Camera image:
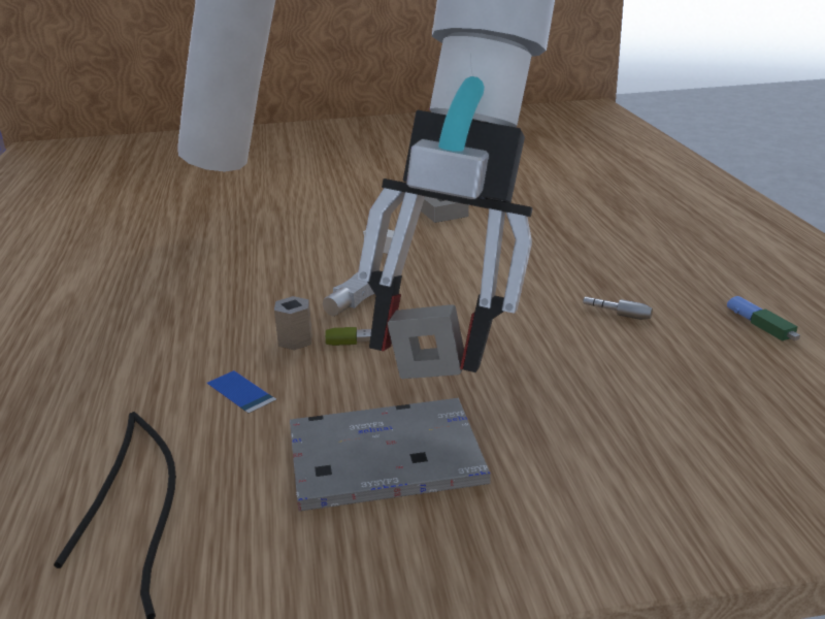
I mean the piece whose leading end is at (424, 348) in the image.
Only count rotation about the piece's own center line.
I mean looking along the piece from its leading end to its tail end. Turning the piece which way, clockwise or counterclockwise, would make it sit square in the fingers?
clockwise
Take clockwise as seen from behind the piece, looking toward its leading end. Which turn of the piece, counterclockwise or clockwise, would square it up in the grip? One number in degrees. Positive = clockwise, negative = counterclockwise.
-19
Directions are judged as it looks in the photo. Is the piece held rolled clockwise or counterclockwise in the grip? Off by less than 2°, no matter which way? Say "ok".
counterclockwise
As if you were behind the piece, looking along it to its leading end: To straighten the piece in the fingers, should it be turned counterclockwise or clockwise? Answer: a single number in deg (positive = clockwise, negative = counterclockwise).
-19
